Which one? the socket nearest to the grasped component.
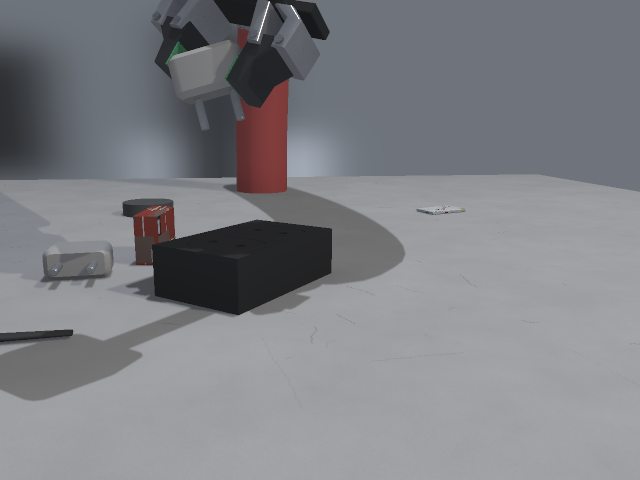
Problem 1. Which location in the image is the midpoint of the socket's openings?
(226, 243)

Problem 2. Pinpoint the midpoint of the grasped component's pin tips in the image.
(223, 124)

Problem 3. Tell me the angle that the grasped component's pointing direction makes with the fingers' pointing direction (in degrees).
41.3°

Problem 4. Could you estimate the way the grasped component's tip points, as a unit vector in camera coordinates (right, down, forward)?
[0.25, 0.97, 0.03]

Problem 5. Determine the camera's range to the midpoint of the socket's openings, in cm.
30.5 cm

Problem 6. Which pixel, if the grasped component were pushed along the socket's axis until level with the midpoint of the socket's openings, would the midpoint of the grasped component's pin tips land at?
(226, 243)

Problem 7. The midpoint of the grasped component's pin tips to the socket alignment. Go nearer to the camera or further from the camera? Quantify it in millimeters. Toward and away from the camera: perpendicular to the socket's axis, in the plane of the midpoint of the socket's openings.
Unclear from this view: somewhere between 6.0 mm nearer and 5.0 mm further. A closer look or another angle would help.

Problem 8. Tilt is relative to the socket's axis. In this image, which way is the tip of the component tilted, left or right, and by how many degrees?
Right, 13.0 degrees

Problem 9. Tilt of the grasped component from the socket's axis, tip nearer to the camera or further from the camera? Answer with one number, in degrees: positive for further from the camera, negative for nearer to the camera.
-13.0

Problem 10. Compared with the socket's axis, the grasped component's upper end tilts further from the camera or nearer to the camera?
Further

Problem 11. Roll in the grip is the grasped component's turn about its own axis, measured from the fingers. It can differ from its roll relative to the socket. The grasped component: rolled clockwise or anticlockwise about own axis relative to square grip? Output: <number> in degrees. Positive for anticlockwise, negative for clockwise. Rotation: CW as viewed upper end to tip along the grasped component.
+28.3

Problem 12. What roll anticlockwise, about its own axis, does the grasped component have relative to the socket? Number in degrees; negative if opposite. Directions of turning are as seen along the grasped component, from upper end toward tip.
+28.8

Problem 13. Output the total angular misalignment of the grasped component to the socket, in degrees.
18.3°
